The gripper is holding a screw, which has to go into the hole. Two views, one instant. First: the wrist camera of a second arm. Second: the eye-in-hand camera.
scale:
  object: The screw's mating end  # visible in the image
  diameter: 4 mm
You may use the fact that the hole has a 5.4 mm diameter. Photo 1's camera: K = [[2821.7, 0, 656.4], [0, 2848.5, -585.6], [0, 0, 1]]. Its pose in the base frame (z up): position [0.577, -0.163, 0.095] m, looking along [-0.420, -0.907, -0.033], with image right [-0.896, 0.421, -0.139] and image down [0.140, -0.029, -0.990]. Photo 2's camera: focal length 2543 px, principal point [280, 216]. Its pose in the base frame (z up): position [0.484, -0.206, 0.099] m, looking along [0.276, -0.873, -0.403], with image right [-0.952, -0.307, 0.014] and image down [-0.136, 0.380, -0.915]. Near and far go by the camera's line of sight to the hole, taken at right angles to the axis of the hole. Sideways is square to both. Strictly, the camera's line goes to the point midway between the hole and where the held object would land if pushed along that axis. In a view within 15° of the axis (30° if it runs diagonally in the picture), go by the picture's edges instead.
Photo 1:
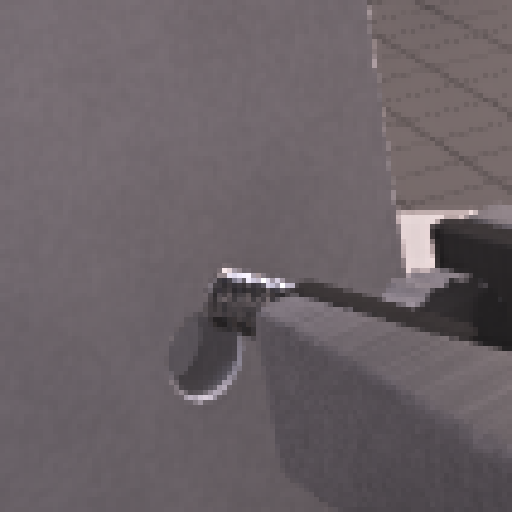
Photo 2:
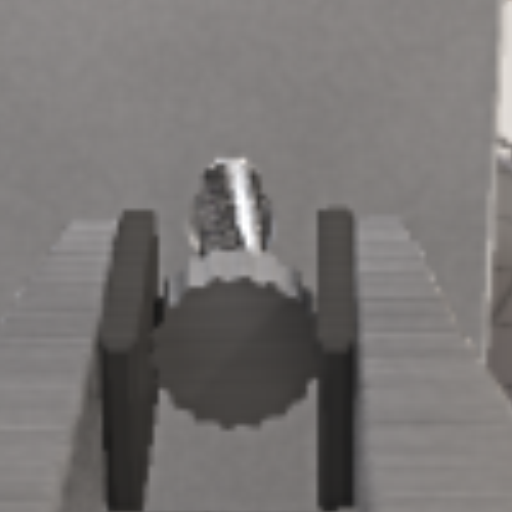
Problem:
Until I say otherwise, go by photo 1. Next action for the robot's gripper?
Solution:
Swing the screw's tail end 2° toward the viewer, pivoting on its tip. Move the screw 3.7 mm toward the bottom of the picture and 2.3 mm away from the viewer. Then slide it straight in.
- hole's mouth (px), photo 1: [205, 355]
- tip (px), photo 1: [226, 299]
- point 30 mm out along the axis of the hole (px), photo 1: [479, 445]
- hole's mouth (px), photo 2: [231, 224]
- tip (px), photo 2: [230, 184]
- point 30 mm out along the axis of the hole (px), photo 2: [212, 445]
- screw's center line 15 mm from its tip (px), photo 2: [233, 286]
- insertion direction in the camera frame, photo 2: [0.02, -0.40, 0.91]
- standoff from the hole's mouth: 3.6 mm
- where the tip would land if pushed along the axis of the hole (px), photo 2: [232, 162]
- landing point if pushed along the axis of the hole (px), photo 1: [197, 290]
